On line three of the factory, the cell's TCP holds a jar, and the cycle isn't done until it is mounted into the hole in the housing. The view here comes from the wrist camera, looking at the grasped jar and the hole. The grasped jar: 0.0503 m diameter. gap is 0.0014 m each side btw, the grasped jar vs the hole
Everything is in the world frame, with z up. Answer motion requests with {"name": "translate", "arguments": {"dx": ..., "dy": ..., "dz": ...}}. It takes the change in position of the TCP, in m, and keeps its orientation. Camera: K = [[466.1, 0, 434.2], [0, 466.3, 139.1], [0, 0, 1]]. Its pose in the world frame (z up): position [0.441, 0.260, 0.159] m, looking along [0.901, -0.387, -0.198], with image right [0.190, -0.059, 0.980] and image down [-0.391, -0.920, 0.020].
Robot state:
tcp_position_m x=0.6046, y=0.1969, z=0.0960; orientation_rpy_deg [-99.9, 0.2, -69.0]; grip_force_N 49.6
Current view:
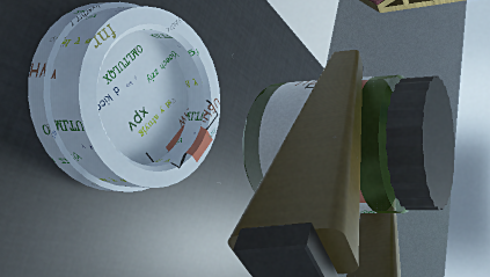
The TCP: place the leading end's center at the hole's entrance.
{"name": "translate", "arguments": {"dx": -0.0013, "dy": 0.0205, "dz": -0.0458}}
